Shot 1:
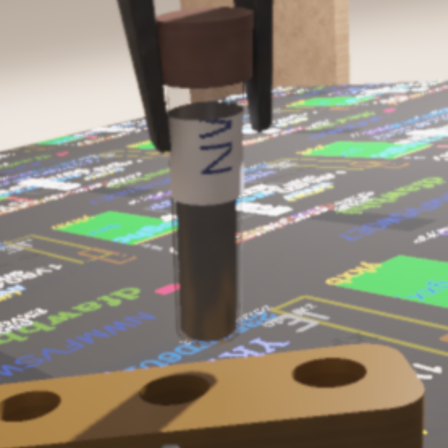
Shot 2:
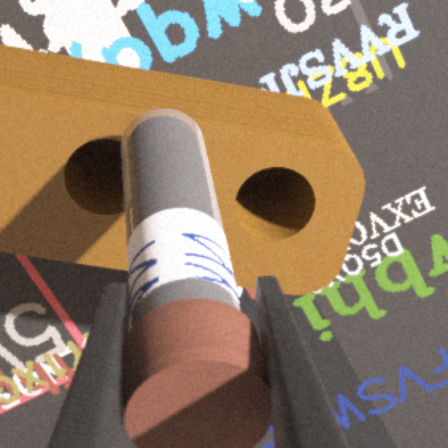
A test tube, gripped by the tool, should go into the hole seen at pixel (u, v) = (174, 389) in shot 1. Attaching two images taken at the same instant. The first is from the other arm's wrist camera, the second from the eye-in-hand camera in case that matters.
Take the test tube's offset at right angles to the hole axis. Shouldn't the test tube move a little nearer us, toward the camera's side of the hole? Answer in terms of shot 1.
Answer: Yes
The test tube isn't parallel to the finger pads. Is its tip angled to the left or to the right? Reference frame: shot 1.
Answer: Left
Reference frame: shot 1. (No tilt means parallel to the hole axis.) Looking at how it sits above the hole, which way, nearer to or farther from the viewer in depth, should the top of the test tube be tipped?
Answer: Away from the viewer
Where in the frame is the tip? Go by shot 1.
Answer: [208, 332]
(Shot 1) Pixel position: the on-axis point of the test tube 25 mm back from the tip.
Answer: [207, 250]
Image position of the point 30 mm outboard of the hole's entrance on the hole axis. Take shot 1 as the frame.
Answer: [160, 286]
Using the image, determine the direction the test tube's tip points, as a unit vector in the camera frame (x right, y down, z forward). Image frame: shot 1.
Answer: [0.08, 0.84, 0.54]
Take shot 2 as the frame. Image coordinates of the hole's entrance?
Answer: [105, 177]
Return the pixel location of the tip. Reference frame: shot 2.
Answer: [162, 143]
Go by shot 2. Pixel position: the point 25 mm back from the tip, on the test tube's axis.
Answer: [170, 203]
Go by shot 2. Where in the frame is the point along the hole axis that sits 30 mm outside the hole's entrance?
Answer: [99, 232]
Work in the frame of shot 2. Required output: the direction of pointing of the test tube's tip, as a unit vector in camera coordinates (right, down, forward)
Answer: [-0.09, -0.55, 0.83]
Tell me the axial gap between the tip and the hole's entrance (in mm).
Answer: 10.1
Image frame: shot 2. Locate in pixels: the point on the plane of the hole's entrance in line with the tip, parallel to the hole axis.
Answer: [161, 128]
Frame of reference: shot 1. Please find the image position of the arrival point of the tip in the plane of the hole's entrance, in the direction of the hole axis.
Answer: [212, 364]
